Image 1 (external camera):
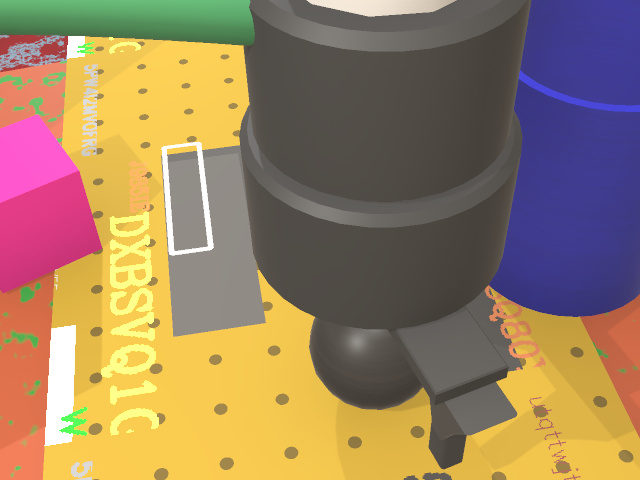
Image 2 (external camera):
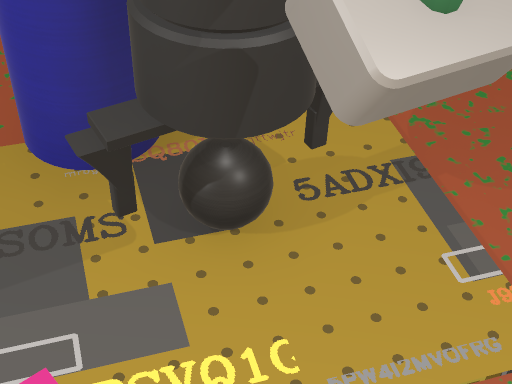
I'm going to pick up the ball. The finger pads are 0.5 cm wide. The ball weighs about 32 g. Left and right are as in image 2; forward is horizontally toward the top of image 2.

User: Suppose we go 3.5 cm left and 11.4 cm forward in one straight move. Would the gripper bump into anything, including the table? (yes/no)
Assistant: yes
